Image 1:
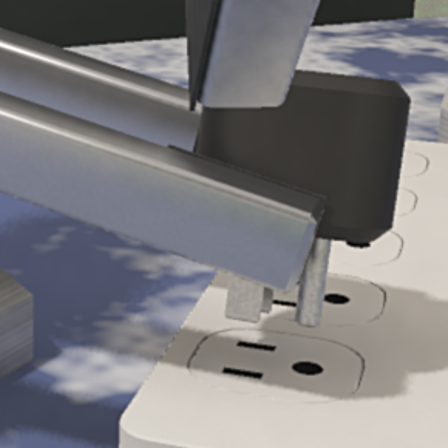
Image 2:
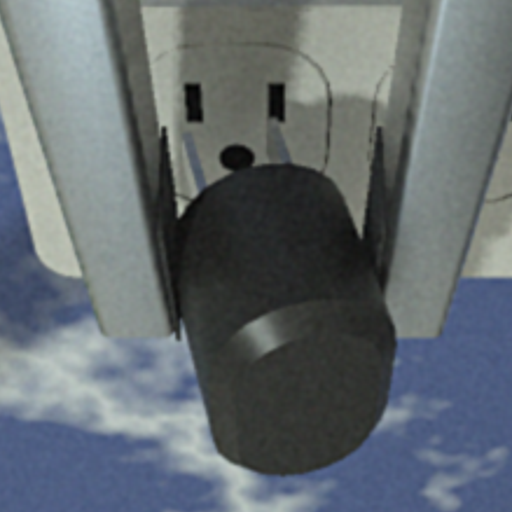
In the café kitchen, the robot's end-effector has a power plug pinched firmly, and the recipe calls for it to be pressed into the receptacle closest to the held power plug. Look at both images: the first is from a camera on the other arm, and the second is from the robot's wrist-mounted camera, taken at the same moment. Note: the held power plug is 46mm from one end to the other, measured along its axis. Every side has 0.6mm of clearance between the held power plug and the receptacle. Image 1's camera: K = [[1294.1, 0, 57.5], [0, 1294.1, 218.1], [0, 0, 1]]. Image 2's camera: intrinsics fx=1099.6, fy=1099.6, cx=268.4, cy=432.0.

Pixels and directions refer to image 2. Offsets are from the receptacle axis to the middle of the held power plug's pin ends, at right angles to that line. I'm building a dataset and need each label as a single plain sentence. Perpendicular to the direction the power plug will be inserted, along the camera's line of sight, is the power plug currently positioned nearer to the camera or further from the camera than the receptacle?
It is positioned nearer to the camera.
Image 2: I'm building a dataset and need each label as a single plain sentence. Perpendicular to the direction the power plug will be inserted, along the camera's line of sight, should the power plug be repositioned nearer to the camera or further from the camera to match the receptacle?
It should be repositioned further from the camera.
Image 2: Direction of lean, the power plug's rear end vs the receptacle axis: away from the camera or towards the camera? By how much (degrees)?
Away, 1 degree
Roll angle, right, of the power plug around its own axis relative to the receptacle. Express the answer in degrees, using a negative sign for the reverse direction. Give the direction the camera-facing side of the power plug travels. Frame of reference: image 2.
0
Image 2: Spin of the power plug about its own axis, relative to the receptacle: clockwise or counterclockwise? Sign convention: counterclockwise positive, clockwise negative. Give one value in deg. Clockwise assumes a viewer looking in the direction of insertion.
0
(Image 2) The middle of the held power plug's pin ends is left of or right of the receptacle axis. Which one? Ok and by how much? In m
Left, 0.001 m
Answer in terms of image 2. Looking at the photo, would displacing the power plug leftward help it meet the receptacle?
No
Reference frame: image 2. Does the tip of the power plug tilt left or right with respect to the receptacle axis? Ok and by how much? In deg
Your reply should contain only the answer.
Left, 14 degrees
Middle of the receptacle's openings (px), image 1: (276, 363)
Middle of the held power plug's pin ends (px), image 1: (275, 320)
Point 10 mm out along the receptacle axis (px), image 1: (279, 314)
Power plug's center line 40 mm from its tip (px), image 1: (304, 106)
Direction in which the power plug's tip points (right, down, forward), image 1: [-0.11, 0.99, 0.12]
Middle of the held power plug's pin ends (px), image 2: (229, 166)
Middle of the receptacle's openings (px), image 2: (236, 129)
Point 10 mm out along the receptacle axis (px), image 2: (234, 173)
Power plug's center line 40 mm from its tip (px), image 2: (295, 372)
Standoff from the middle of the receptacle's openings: 0.009 m
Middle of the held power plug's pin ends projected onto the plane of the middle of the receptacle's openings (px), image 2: (231, 126)
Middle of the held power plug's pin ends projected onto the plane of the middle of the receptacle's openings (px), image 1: (272, 364)
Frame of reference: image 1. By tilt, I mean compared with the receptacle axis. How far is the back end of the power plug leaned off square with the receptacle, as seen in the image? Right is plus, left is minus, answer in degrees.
4°
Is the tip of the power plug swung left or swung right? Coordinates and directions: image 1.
It's swung left.
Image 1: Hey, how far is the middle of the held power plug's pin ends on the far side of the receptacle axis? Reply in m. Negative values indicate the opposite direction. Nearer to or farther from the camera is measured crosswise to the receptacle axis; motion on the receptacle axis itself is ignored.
-0.001
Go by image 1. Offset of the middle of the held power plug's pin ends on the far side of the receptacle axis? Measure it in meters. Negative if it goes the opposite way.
-0.001
